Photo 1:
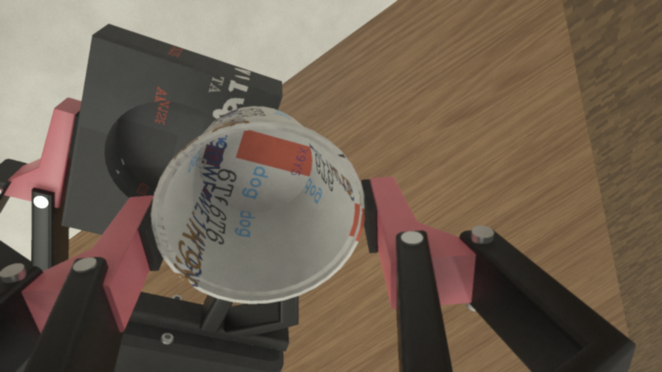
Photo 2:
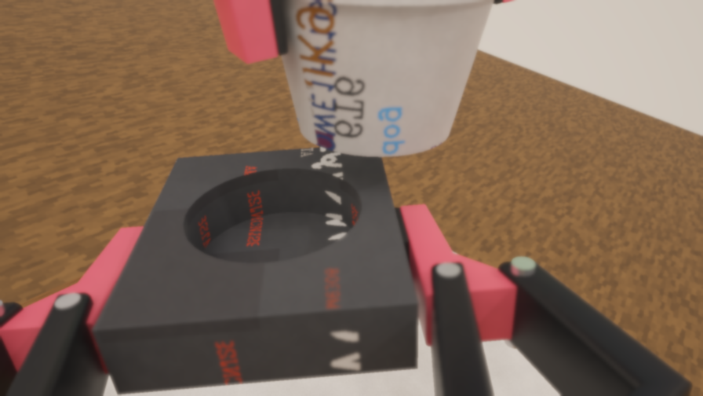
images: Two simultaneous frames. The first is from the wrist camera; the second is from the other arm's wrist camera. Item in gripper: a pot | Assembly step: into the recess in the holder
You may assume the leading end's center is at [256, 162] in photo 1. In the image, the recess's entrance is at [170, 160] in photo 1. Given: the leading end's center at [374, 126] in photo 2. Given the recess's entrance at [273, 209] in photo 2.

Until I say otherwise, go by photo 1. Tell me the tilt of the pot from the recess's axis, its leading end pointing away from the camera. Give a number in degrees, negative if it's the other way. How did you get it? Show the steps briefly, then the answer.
If it were straight, the pot would be seen about 26° from end-on
It's seen about 25° from end-on
Its tail end leans 26 - 25 = 1° nearer to the camera, so its leading end points further from the camera
Answer: 1

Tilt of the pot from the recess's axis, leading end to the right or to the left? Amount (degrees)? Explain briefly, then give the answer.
Leading end at [256, 162]
30 mm back along its center line: [261, 210]
If it were straight, that would be at [252, 212]
The difference has a component of 7.9 px to the right
At about 3.74 px/mm, that's 7.9 / 3.74 = 2.1 mm
Its tail end leans asin(2.1 / 30) = 4° that way, so its leading end points to the left
Answer: 4° left

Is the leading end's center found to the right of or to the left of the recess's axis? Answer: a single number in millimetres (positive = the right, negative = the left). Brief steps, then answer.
Leading end at [256, 162], recess at [170, 160]
Gap along the axis ≈ 13.3 mm
Pushed straight in, it lands at [257, 145]
Its miss has a component of 81.0 px to the right
Scale that way ≈ 3.01 px/mm
Offset = 81.0 / 3.01 = 26.9 mm
Answer: 26.9

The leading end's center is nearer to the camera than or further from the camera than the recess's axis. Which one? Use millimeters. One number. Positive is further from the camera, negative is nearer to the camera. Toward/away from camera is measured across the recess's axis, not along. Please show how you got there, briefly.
Photo 1: leading end at [256, 162], recess at [170, 160]
Photo 2: leading end at [374, 126], recess at [273, 209]
Let g be the gap along the axis, d the offset away from photo 1's camera, and s the offset to the right in photo 1
s ≈ 26.9 mm
In photo 1 it looks -9.4 mm out along the axis: 0.47 g + 0.87 d - 0.14 s = -9.4
In photo 2 it looks 17.0 mm out along the axis: 0.86 g - 0.51 d - 0.05 s = 17.0
Solving: g = 13.2 mm, d = -13.6 mm
Answer: -13.6

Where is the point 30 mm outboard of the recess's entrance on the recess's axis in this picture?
[151, 206]

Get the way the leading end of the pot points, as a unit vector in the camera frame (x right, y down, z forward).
[-0.17, -0.46, 0.87]

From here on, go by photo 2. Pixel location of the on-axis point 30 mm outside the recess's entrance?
[256, 89]

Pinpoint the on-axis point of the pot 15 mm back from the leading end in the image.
[376, 68]

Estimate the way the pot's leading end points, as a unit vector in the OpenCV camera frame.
[-0.01, 0.88, 0.47]

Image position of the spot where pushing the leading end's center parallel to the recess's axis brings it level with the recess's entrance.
[375, 172]
